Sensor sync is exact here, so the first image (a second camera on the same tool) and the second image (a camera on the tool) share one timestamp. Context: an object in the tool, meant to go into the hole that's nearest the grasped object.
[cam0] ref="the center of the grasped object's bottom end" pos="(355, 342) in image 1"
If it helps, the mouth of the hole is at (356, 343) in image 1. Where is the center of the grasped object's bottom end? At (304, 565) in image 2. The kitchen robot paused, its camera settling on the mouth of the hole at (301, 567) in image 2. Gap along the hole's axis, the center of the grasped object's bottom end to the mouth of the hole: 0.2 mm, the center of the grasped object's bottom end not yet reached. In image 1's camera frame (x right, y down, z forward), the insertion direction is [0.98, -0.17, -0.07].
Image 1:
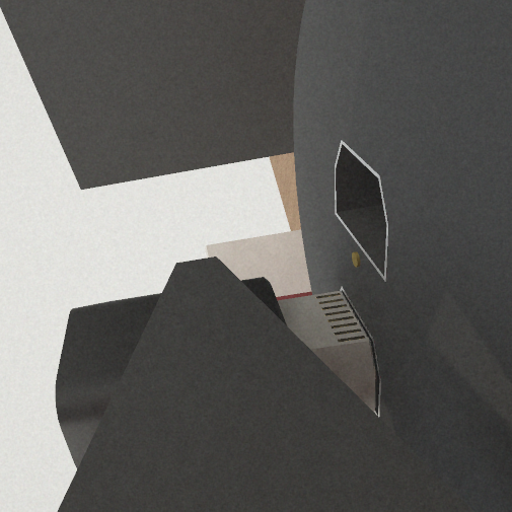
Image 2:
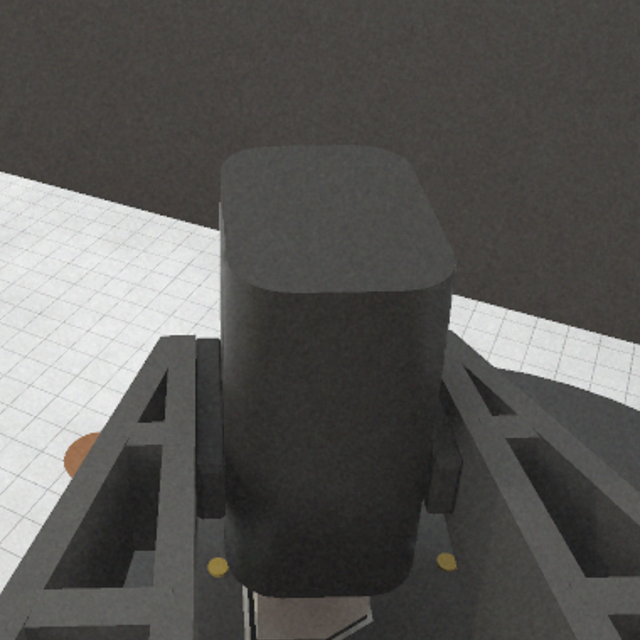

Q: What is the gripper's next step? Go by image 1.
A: It's lined up and straight, so slide it straight in.
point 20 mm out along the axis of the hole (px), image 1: (218, 364)
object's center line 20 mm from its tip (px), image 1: (217, 363)
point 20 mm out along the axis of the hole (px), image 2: (311, 417)
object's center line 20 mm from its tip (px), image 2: (314, 415)
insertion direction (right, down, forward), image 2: [0.01, 0.87, 0.49]
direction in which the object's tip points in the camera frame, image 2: [0.01, 0.87, 0.49]
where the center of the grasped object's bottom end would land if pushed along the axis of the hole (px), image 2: (304, 567)
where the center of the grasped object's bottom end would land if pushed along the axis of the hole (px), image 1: (356, 342)
